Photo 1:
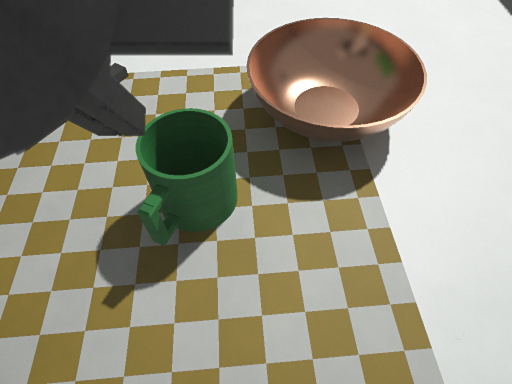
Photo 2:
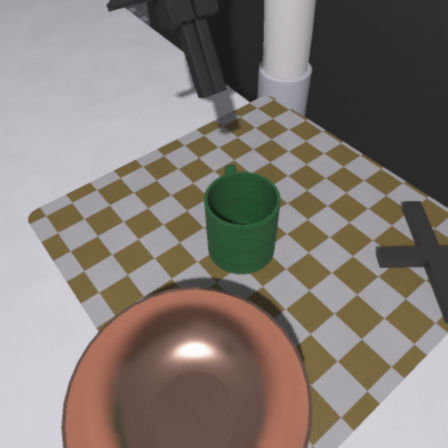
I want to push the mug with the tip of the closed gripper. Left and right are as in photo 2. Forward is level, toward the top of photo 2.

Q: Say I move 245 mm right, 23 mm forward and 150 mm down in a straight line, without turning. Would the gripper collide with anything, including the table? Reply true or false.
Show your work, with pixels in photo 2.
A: Path of the gripper's tip: [212, 94] to [411, 185]
Height above the table: 166 mm to 15 mm
Nothing is in the way.
Answer: false
